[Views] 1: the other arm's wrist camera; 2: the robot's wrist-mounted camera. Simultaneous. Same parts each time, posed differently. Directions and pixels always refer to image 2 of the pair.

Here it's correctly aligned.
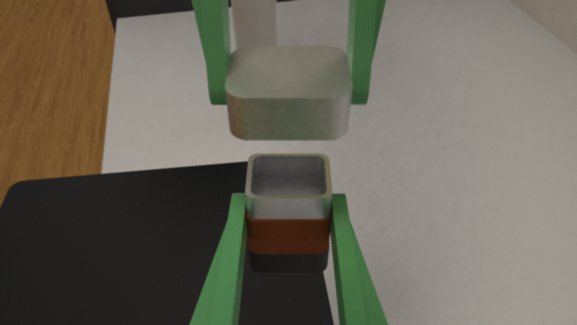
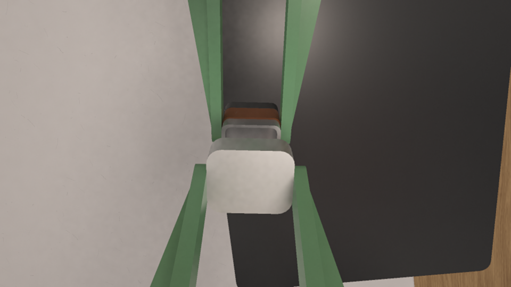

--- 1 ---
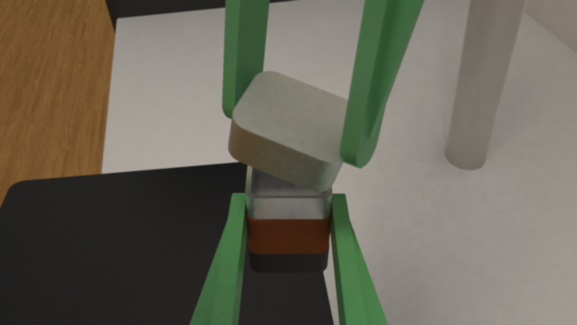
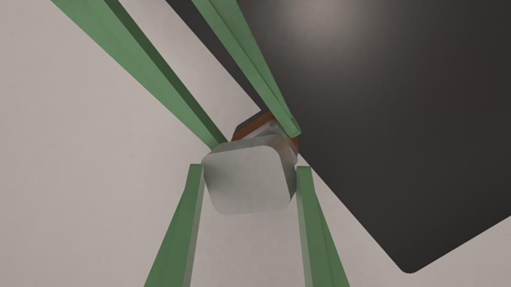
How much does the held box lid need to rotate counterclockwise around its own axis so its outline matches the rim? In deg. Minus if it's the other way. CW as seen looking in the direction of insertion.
19
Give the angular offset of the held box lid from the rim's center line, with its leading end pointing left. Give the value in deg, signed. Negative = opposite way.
-14
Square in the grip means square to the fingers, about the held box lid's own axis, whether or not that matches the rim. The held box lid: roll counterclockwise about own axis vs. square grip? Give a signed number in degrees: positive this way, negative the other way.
17
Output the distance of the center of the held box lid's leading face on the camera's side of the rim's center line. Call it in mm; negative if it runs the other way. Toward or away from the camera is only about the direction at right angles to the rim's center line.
1.3

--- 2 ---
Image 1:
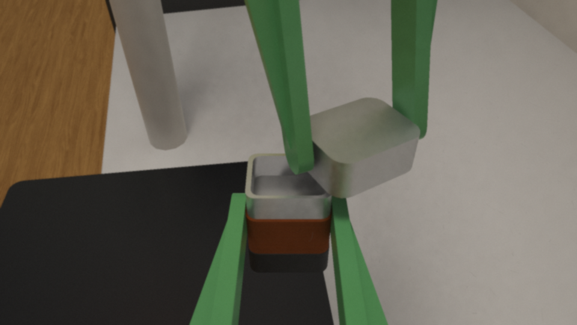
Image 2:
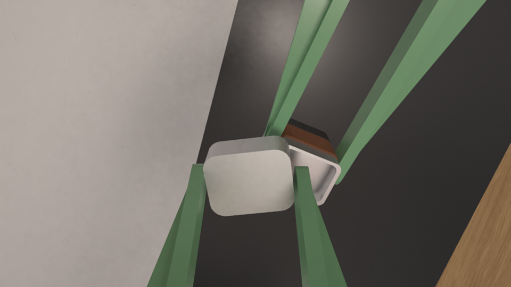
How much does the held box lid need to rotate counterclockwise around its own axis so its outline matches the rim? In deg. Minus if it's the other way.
-31
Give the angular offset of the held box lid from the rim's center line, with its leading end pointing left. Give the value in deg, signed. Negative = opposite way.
-2
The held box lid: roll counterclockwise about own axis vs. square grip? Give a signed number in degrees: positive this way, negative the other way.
9
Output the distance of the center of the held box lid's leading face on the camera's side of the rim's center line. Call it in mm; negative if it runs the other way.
6.7

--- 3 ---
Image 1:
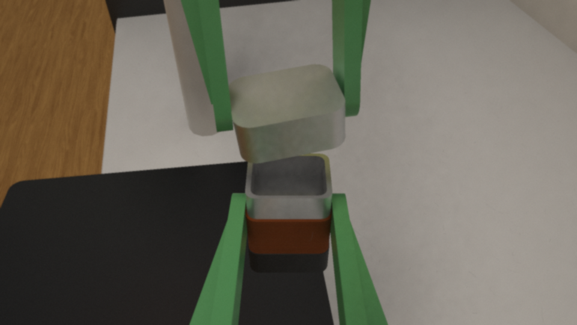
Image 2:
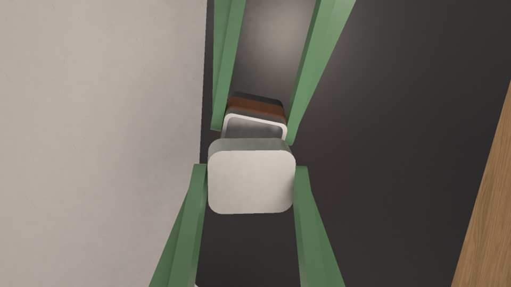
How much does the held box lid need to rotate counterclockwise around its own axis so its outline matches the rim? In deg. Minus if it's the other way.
-11
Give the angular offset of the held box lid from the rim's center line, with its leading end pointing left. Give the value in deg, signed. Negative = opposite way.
5
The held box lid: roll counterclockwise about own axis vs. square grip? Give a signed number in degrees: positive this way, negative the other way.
0
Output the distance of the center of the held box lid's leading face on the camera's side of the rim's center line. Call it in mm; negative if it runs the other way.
-6.5

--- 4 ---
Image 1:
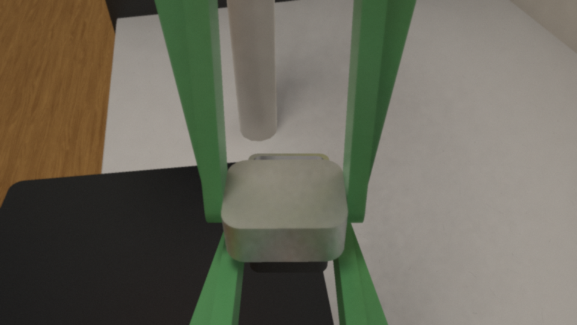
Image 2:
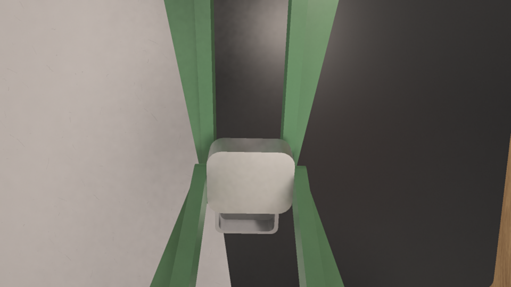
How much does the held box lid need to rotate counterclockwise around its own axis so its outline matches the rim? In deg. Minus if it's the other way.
0
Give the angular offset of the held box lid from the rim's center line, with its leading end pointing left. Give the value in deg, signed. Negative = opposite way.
1
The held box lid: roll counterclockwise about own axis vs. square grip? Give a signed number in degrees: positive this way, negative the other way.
0
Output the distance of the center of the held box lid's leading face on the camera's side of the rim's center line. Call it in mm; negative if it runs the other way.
19.8

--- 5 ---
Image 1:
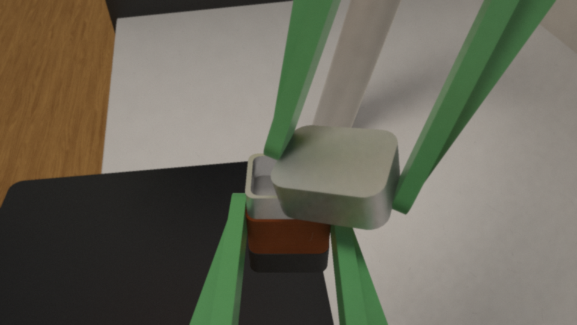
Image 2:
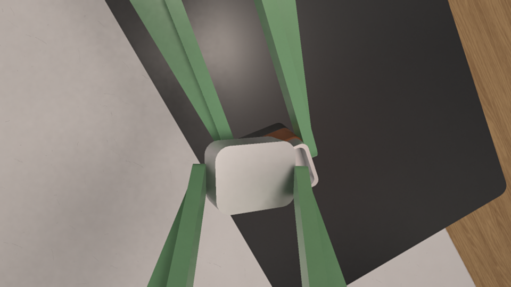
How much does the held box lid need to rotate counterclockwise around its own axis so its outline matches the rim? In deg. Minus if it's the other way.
21
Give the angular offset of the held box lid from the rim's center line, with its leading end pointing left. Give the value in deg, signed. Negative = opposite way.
12
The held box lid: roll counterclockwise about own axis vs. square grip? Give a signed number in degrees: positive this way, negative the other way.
2
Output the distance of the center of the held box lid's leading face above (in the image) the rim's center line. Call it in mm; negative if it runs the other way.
4.7
